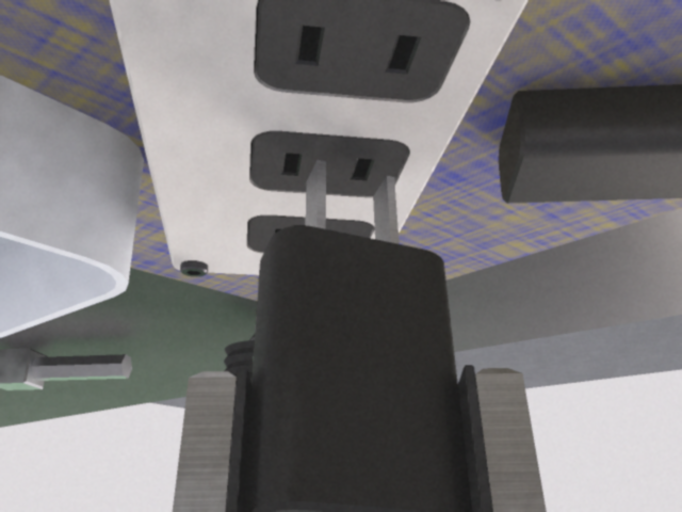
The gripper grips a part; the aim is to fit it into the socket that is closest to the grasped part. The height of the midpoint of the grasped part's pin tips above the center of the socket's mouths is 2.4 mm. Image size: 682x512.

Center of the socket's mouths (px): [326, 167]
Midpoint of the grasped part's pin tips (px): [350, 178]
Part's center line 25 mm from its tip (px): [353, 301]
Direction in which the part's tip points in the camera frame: [-0.01, -0.83, 0.56]
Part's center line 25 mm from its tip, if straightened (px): [350, 315]
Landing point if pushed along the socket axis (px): [350, 166]
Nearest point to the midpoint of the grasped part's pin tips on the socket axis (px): [326, 179]
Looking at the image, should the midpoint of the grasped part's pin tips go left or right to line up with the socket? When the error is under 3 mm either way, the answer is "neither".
Left
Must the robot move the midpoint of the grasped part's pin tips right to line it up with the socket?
No
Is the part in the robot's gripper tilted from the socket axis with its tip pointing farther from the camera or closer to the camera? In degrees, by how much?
12° farther
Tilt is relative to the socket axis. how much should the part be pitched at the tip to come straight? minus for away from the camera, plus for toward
+12°
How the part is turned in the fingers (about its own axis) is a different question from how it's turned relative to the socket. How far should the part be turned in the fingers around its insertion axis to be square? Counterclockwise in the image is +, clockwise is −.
20°
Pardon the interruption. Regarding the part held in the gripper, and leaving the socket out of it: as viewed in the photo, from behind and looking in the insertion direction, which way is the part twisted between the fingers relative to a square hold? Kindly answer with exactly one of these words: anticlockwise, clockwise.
clockwise
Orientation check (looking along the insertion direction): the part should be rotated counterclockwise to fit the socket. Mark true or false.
True
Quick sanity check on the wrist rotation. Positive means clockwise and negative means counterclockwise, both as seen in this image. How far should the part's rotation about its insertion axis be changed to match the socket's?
-12°
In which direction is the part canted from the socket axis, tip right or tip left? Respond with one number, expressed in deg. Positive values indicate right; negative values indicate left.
-1
